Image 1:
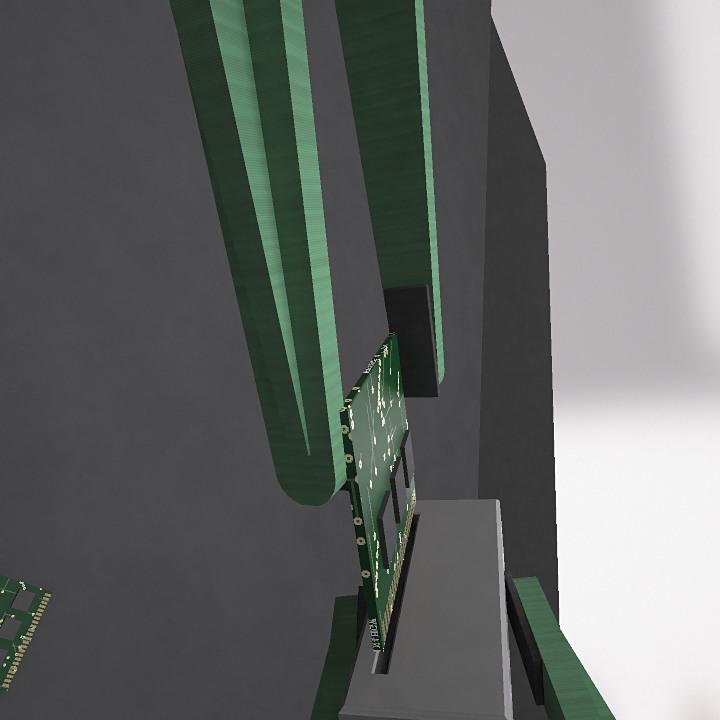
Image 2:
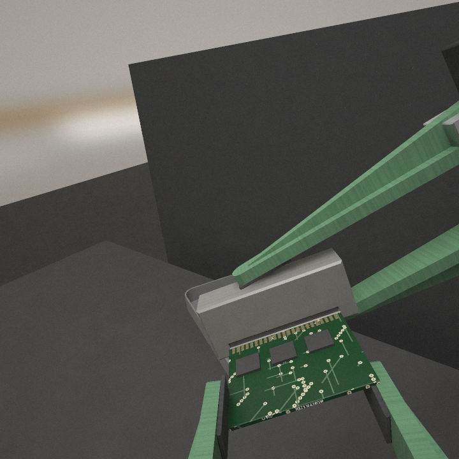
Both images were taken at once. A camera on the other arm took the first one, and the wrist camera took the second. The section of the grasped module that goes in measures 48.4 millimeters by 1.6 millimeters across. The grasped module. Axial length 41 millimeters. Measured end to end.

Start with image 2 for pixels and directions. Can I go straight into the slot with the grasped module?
Yes. It's lined up and straight, so guide it straight in.
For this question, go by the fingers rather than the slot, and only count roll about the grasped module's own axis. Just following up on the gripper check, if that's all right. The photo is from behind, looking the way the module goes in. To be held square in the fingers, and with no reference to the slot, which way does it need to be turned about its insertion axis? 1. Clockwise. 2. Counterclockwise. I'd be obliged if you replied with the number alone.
1
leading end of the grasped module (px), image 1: (399,561)
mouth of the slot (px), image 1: (400,576)
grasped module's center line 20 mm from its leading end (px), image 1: (387,470)
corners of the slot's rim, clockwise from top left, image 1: (410,513), (418,513), (386,672), (373,671)
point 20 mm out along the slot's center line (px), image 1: (389,486)
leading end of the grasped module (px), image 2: (284,332)
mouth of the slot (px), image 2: (283,328)
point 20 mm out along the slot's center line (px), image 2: (290,357)
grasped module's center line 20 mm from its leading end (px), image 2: (292,362)
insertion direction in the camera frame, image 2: [0.01, -0.27, 0.96]
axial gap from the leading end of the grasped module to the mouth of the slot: 4 mm
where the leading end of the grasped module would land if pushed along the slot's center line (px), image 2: (283,328)
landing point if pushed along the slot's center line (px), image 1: (401,576)
